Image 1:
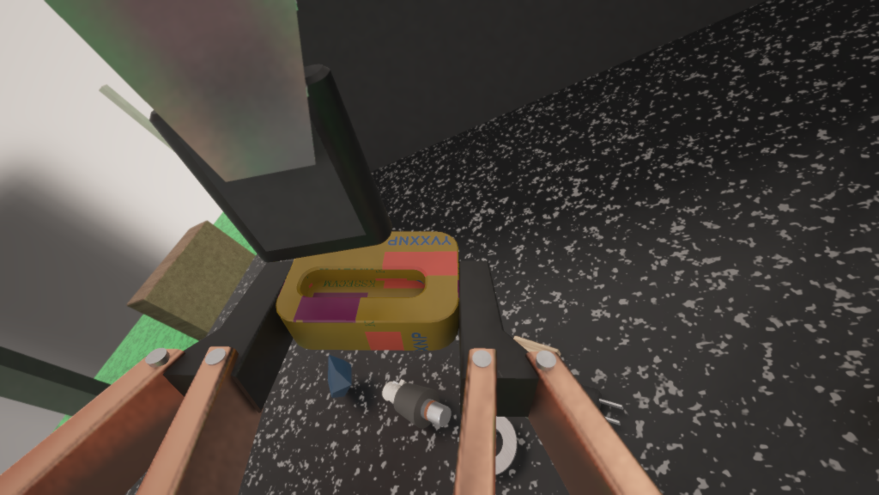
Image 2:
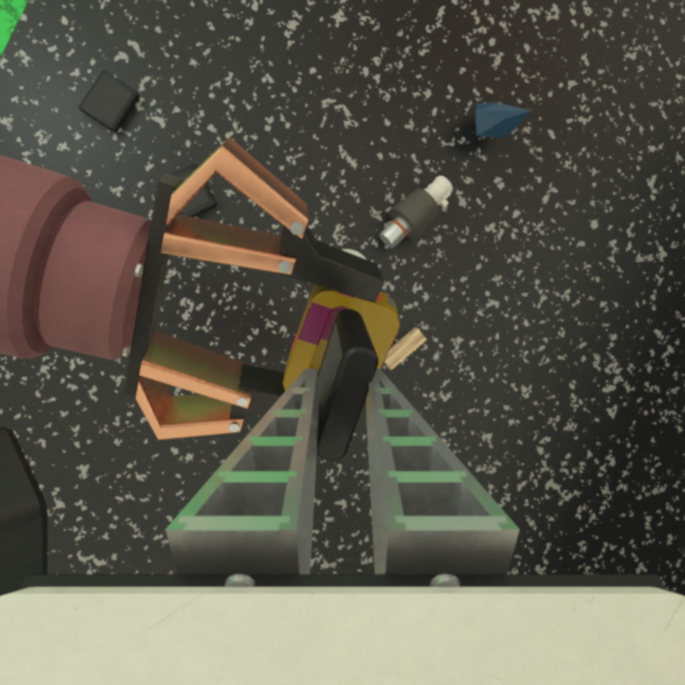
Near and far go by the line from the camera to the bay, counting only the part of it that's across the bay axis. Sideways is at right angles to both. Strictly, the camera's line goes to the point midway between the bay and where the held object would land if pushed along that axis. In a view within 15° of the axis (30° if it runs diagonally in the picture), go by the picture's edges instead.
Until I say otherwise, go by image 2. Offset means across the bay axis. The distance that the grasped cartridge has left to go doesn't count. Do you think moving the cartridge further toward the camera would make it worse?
Yes

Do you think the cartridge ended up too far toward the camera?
Yes

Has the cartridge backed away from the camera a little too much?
No

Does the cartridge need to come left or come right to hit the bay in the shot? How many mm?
Left, 2.3 mm

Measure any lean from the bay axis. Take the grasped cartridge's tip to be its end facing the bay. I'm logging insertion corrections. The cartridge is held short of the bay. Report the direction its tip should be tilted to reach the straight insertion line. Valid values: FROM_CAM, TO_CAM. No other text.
TO_CAM

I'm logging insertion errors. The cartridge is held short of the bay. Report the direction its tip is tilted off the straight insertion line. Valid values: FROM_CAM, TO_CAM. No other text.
FROM_CAM

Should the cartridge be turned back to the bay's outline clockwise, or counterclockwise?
clockwise

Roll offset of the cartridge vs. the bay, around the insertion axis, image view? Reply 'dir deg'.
ccw 2

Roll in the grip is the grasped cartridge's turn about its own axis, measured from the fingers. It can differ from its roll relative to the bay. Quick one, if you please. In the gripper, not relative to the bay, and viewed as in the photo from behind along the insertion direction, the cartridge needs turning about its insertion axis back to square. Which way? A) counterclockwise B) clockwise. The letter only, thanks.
A

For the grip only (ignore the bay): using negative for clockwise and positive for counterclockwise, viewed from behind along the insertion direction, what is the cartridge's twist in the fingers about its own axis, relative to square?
-17°

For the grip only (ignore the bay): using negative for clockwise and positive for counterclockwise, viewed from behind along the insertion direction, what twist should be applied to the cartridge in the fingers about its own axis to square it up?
17°

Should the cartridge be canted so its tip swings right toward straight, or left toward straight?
Right

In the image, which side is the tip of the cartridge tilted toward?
Left

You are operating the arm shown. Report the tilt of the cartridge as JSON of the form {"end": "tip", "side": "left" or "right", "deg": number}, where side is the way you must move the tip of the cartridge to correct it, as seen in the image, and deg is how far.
{"end": "tip", "side": "right", "deg": 4}
